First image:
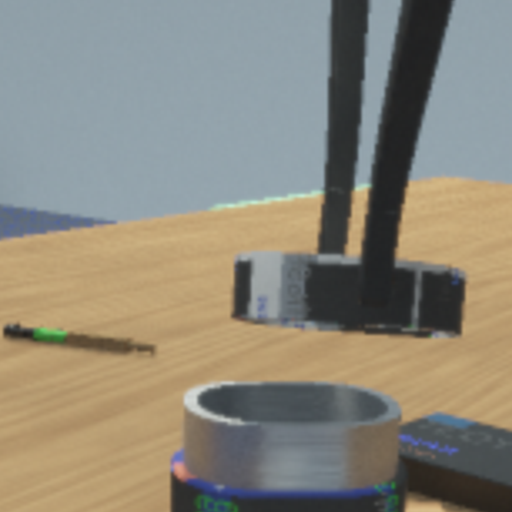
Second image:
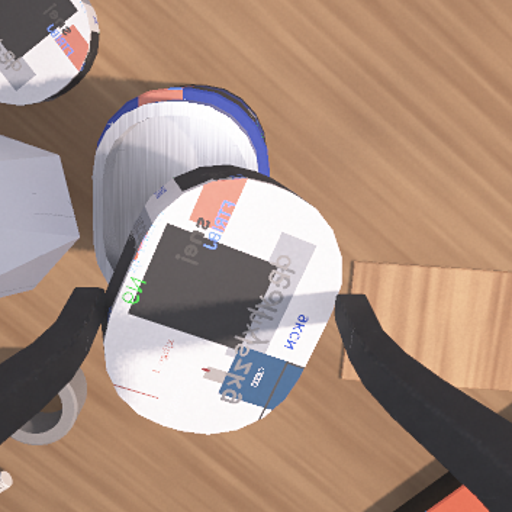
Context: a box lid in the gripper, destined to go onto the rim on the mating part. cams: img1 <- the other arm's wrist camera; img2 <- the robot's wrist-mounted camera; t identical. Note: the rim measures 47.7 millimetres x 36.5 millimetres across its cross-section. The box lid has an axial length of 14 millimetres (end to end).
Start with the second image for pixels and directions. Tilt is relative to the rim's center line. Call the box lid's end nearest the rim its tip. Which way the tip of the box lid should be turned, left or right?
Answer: It should be turned to the right.
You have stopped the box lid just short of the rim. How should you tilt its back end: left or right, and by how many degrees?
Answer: Left, 14°
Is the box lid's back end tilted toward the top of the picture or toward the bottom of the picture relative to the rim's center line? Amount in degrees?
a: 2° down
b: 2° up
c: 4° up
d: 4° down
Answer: d
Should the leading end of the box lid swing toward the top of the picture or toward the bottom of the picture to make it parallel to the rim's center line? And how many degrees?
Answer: Down, 4°
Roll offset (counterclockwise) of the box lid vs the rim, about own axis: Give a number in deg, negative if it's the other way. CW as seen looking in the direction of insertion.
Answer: -22
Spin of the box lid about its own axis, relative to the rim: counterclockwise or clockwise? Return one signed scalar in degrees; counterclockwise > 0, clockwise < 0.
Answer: -22
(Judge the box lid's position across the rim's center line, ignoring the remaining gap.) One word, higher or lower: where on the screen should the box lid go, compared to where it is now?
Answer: higher
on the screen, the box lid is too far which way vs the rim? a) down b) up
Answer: a
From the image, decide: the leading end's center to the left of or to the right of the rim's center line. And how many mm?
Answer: Right, 8.7 mm
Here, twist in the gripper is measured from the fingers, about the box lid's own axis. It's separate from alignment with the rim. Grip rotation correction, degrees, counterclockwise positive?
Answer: +23°
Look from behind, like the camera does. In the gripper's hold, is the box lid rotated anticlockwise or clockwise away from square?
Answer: It's rotated clockwise by 23 degrees.
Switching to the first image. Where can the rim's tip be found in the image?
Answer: [292, 402]
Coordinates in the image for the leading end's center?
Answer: [346, 328]
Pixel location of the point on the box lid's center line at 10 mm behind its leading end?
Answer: [350, 283]
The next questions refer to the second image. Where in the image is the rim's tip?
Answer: [175, 211]
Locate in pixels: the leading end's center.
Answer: [211, 287]
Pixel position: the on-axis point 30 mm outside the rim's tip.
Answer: [158, 241]
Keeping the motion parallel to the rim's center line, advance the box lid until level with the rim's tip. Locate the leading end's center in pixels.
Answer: [214, 269]
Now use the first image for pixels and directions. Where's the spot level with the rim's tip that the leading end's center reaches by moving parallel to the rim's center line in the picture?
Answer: [342, 392]
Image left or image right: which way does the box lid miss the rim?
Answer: Image right
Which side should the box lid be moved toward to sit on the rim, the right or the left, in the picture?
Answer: left
